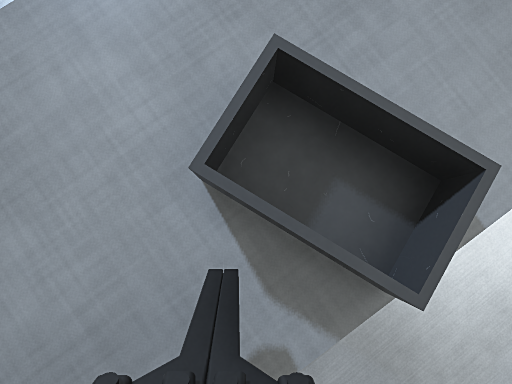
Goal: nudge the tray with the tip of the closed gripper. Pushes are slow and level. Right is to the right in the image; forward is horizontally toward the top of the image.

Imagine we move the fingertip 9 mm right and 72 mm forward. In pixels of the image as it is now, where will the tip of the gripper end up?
(249, 102)

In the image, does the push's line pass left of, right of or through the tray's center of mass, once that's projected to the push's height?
Left of it

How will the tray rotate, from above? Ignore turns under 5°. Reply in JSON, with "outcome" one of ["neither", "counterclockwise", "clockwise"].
{"outcome": "clockwise"}
